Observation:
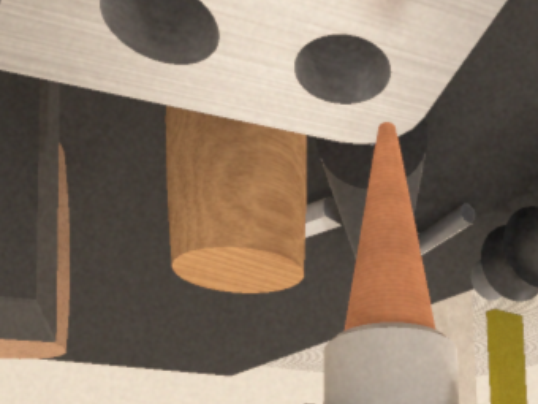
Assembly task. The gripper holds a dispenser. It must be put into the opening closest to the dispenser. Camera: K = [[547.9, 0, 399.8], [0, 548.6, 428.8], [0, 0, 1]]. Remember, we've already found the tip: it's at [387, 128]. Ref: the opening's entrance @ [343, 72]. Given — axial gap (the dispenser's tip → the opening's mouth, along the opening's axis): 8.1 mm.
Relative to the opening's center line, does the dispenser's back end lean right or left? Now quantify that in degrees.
left, 1 deg
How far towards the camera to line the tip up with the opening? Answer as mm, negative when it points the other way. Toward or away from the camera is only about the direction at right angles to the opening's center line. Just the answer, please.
-0.4
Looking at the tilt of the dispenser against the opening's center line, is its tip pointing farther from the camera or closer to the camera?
farther
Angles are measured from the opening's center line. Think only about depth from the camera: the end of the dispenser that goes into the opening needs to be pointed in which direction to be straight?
Toward the camera
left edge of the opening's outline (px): [294, 72]
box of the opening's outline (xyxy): [294, 34, 391, 104]
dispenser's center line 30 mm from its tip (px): [390, 344]
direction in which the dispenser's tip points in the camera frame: [-0.02, -0.98, 0.20]
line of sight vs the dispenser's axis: 49 deg
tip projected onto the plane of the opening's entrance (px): [385, 70]
